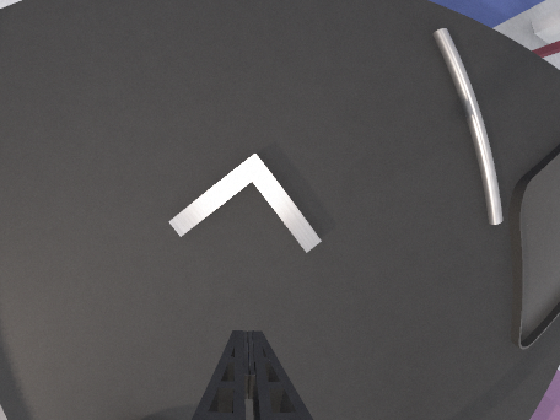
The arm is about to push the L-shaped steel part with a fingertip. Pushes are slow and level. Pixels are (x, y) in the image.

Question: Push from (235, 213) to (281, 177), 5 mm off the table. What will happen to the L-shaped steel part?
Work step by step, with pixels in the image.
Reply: In the image, it goes mostly right.
The center of mass is at (249, 202).
The push's line passes through the center of mass.
Pushing right, through the center of mass, slides it with almost no turn.
Answer: It slides along with almost no turn.
